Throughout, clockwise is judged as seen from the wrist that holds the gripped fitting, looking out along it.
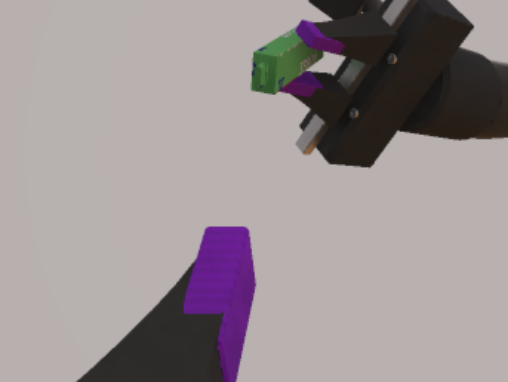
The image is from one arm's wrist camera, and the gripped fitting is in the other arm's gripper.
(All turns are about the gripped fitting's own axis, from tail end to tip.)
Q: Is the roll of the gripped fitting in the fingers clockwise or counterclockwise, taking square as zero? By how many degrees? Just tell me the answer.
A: Clockwise, 27°
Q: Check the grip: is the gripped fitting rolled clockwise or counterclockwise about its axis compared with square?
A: Clockwise
